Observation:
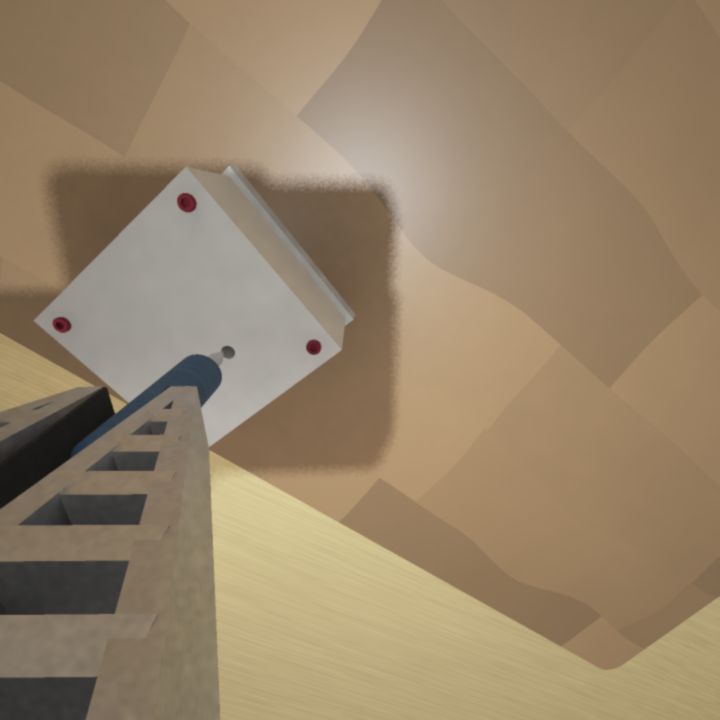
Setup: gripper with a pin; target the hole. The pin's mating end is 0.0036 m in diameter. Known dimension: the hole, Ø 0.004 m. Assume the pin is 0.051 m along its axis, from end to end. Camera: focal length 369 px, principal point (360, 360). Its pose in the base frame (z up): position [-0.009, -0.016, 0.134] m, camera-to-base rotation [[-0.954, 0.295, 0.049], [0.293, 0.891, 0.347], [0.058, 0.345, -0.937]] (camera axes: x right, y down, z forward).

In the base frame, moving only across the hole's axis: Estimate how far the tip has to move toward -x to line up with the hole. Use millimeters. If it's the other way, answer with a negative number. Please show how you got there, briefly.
Move to the right ≈ 0.1 mm, along [-0.95, 0.29, 0.06]
Move toward the bottom of the picture ≈ 1.3 mm, along [0.29, 0.96, -0.04]
x: 0.1 × -0.95 + 1.3 × 0.29 = 0.3 mm
Answer: -0.3

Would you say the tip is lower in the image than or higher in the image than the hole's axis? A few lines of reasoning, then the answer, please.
Tip at (223, 352), hole at (227, 352)
Gap along the axis ≈ 2.9 mm
Pushed straight in, it lands at (226, 348)
Its miss has a component of 4.2 px toward the top of the picture
Scale that way ≈ 3.37 px/mm
Offset = 4.2 / 3.37 = 1.2 mm
Answer: Higher

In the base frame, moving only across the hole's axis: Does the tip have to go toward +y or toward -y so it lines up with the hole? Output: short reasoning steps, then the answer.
Move to the right ≈ 0.1 mm, along [-0.95, 0.29, 0.06]
Move toward the bottom of the picture ≈ 1.3 mm, along [0.29, 0.96, -0.04]
y: 0.1 × 0.29 + 1.3 × 0.96 = 1.3 mm
Answer: +y

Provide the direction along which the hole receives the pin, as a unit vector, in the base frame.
[-0.07, -0.03, -1.00]

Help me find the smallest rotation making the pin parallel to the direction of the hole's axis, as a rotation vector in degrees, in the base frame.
[-1, 0, 0]

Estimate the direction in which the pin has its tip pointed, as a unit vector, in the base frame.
[-0.07, 0.00, -1.00]

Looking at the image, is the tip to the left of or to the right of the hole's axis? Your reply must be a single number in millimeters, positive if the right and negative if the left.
-0.1

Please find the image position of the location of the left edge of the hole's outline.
(220, 352)

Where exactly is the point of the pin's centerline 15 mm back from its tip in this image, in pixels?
(200, 374)

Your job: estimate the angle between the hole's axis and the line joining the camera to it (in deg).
29

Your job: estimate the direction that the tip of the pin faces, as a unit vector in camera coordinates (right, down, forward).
[0.01, -0.37, 0.93]

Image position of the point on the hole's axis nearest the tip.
(224, 356)
